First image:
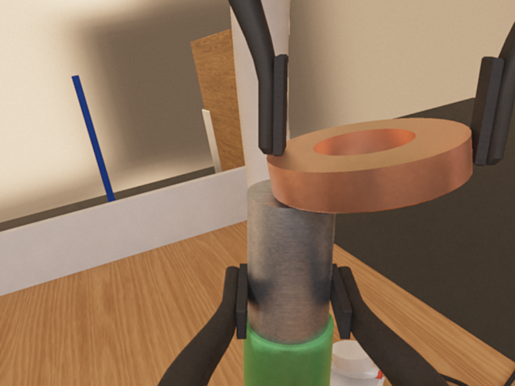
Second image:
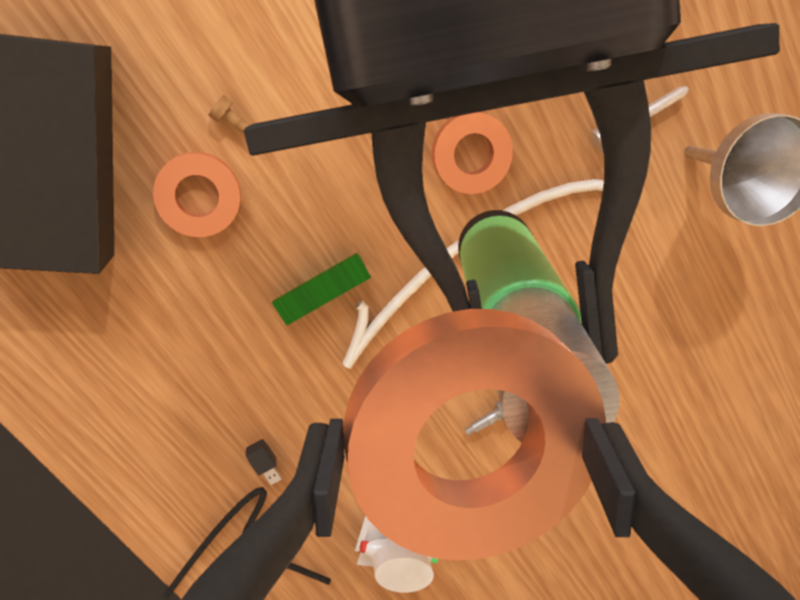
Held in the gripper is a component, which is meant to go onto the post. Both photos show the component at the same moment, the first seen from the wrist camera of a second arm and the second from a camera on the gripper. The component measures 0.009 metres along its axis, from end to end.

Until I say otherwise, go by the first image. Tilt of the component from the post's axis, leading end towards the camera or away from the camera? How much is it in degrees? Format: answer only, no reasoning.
0°
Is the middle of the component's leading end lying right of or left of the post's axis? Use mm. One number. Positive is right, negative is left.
18.7
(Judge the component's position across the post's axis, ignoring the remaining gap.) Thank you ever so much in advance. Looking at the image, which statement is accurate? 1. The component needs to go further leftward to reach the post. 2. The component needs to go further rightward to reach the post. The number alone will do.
1
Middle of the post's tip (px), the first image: (291, 191)
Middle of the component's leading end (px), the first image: (366, 176)
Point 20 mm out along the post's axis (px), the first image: (293, 114)
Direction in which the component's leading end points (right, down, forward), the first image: [0.18, 0.94, 0.30]
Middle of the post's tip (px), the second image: (560, 403)
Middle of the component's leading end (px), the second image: (467, 425)
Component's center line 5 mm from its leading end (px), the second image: (474, 438)
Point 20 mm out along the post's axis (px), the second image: (583, 458)
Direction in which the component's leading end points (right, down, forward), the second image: [-0.16, -0.33, 0.93]
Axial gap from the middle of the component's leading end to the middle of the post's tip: 4.5 mm
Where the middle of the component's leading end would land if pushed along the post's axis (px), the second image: (466, 414)
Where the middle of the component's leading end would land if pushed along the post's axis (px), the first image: (365, 193)
